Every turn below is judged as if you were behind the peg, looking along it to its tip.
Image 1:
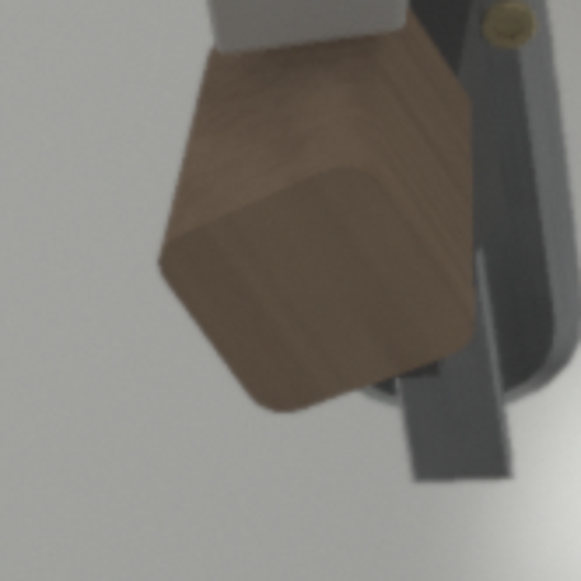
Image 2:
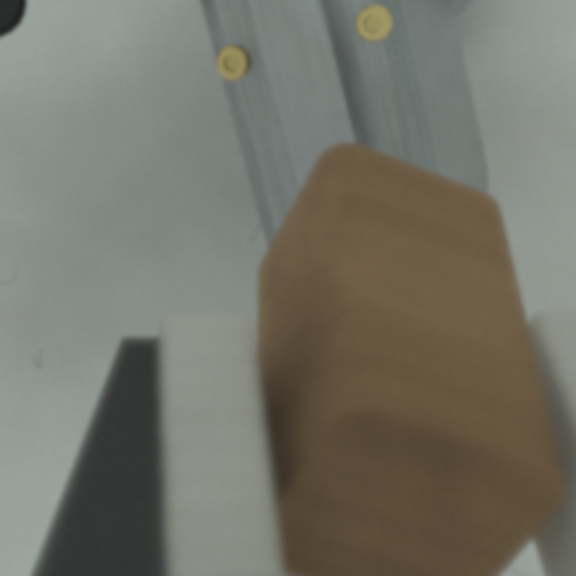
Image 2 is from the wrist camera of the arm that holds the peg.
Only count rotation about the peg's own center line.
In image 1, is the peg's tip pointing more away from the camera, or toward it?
toward

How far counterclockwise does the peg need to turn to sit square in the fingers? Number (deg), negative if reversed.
+21.1

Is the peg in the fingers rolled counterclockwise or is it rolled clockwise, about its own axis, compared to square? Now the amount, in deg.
21.1° clockwise
